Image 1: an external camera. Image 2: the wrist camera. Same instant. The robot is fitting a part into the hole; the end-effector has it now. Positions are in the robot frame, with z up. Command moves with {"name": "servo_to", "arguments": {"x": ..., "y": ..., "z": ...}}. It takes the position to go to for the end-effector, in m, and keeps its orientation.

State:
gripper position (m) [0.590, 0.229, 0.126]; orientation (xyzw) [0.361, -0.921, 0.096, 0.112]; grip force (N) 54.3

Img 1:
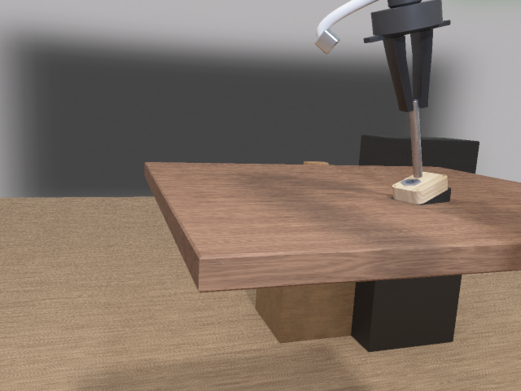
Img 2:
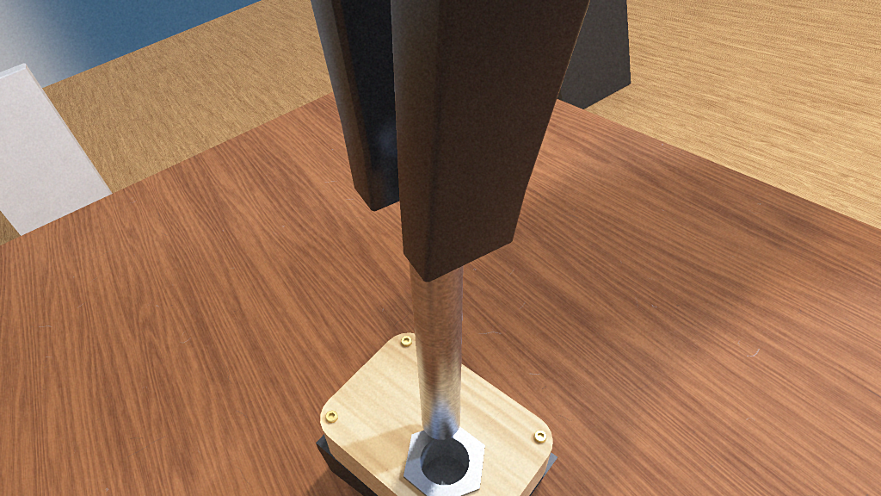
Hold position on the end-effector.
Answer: {"name": "servo_to", "arguments": {"x": 0.590, "y": 0.229, "z": 0.126}}
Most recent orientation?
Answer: [0.361, -0.921, 0.096, 0.112]
